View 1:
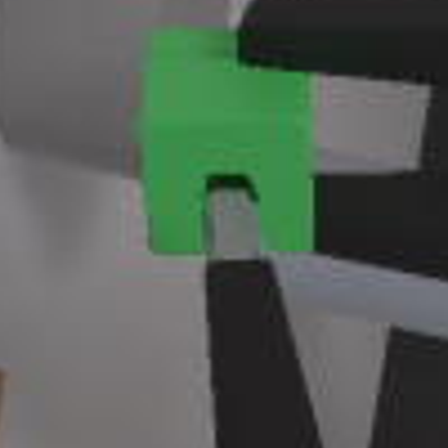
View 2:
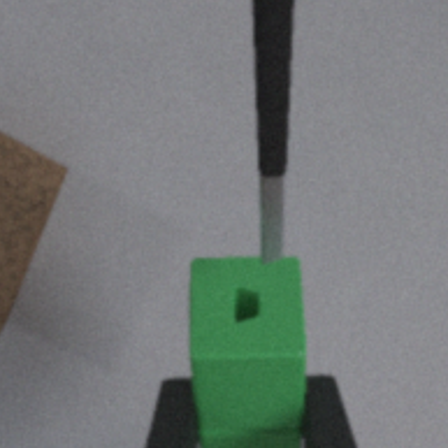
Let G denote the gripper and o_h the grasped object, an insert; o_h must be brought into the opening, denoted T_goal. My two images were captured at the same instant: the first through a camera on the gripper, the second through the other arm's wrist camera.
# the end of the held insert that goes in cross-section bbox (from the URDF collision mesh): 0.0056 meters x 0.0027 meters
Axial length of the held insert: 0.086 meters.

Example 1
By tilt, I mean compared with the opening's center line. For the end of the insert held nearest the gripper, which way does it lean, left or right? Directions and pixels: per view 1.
right

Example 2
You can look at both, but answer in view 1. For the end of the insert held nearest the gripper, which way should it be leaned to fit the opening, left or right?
left

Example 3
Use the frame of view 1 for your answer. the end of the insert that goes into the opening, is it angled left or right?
left

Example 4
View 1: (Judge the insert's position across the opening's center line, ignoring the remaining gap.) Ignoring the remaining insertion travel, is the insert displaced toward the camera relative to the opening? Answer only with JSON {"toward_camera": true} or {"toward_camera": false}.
{"toward_camera": true}

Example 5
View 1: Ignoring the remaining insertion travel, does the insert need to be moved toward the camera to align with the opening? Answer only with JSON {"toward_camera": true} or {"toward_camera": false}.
{"toward_camera": false}

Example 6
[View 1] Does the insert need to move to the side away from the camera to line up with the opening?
Yes
